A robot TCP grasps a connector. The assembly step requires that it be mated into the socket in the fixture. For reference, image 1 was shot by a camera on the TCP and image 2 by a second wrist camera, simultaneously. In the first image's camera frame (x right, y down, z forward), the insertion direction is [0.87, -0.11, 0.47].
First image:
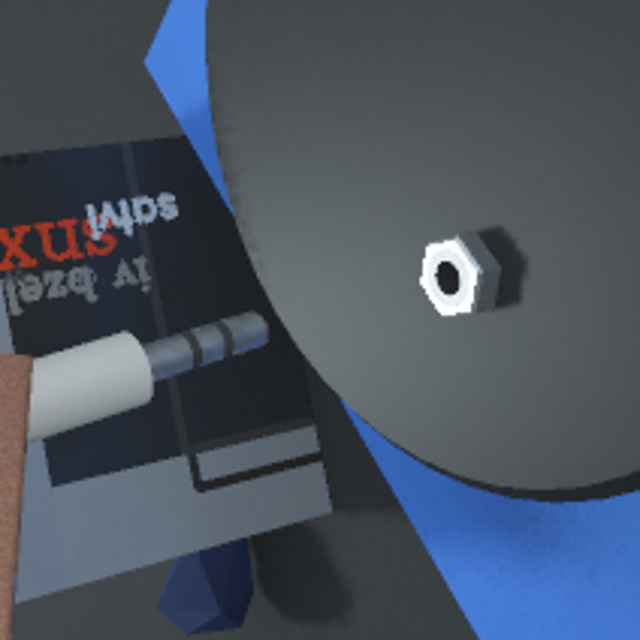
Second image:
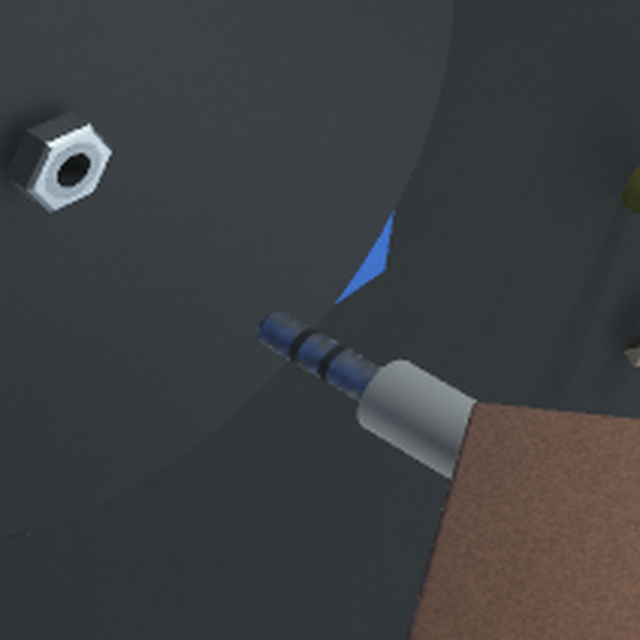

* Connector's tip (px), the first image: (260, 327)
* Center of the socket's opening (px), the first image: (448, 278)
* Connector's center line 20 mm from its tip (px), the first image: (75, 386)
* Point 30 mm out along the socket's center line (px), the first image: (214, 323)
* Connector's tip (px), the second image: (269, 325)
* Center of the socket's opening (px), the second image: (73, 170)
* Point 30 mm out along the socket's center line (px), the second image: (318, 324)
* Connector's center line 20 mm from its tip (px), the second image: (437, 424)
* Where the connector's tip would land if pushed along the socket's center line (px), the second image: (55, 189)
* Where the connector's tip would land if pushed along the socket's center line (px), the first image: (464, 286)
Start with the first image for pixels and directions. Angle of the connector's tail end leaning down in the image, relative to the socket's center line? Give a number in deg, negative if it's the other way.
6
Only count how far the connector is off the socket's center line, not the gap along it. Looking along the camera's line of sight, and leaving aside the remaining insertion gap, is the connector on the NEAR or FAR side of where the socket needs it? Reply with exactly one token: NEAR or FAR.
NEAR
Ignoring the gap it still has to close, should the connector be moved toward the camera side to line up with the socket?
No
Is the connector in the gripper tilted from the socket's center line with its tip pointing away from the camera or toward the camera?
Toward
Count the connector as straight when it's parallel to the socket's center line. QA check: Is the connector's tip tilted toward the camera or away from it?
The tip is tilted 4° toward the camera.
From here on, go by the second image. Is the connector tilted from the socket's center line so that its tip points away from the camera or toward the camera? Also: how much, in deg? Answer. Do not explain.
Away, 7°
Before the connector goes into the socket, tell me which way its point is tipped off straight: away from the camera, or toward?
Away
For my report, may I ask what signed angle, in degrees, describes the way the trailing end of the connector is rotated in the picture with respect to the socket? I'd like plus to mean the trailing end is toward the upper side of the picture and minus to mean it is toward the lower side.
+2°
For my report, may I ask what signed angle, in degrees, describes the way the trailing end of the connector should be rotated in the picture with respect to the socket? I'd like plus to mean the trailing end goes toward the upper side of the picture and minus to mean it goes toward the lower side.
-2°
